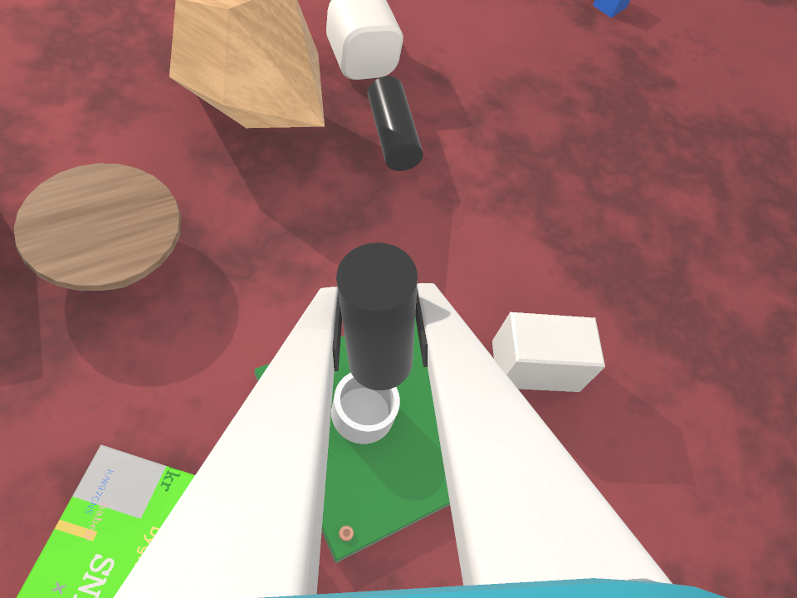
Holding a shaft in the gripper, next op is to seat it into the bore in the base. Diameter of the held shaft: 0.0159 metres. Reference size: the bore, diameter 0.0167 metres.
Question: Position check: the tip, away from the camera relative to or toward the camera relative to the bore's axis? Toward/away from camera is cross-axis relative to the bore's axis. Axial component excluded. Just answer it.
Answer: toward
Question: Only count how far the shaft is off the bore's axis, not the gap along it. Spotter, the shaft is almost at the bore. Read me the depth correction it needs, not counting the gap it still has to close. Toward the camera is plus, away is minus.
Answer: -6.4 mm
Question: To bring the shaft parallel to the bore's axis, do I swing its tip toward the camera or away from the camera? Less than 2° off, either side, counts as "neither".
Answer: toward
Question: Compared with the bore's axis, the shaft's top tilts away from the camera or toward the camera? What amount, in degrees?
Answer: 3° toward
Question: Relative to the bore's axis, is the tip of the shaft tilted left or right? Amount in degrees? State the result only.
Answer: 8° right
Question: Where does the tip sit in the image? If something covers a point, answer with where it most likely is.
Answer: (380, 360)
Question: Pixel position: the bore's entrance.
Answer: (367, 399)
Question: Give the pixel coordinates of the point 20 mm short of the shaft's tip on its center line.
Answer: (379, 322)
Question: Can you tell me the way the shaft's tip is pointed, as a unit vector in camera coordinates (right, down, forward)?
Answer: [-0.01, 0.51, 0.86]
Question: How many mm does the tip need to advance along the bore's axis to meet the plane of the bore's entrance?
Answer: 40.8 mm
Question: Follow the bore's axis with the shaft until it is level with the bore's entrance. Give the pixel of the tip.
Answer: (361, 418)
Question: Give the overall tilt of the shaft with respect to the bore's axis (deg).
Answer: 9
